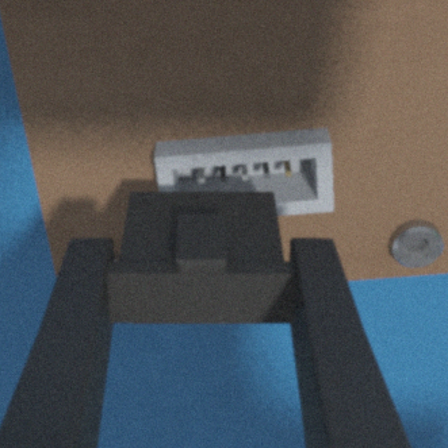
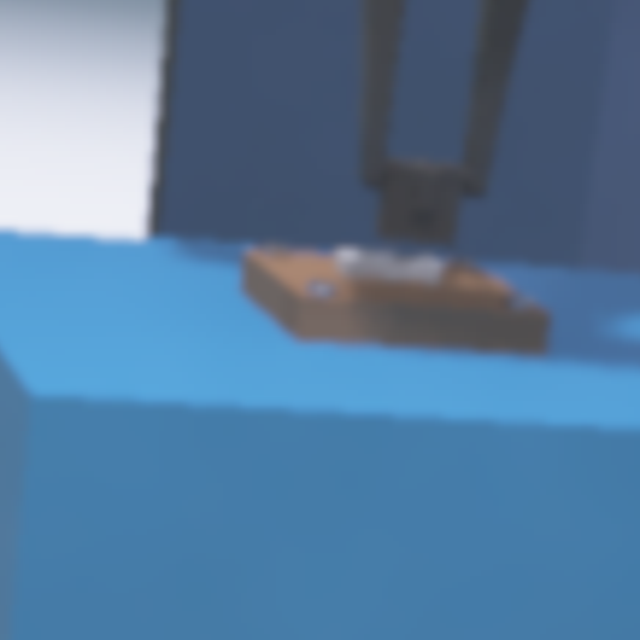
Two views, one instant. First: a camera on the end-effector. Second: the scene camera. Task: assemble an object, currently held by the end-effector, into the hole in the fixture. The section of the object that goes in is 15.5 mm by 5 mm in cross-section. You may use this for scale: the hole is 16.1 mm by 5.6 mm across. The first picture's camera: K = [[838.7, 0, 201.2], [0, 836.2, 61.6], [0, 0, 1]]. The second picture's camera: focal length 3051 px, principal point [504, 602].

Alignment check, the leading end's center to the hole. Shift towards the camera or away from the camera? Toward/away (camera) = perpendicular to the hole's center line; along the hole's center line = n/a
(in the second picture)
Towards
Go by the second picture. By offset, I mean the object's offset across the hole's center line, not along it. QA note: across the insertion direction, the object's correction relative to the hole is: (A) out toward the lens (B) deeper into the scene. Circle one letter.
A
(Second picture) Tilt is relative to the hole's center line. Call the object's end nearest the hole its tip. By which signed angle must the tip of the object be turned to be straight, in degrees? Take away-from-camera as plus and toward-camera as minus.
-4°
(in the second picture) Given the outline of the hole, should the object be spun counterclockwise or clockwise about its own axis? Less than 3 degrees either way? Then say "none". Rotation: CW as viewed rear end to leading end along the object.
Counterclockwise
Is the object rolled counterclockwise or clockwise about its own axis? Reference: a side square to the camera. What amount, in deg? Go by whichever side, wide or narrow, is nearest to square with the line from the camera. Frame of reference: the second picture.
Unclear from this view: probably between 5 degrees counterclockwise and 41 degrees counterclockwise. A closer look or another angle would help.
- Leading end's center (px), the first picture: [201, 210]
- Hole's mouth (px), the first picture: [245, 184]
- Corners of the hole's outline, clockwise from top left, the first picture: [172, 169], [316, 157], [318, 199], [177, 211]
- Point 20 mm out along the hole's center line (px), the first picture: [256, 305]
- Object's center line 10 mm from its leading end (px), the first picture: [201, 263]
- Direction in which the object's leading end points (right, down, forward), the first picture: [0.00, -0.36, 0.93]
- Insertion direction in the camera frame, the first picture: [0.00, -0.42, 0.91]
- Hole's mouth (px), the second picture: [388, 257]
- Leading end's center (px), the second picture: [414, 240]
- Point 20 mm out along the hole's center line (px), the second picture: [400, 158]
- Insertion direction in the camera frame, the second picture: [-0.12, 0.96, 0.26]
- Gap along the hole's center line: 3.8 mm
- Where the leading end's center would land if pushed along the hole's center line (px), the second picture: [412, 259]
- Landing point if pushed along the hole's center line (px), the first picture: [201, 190]
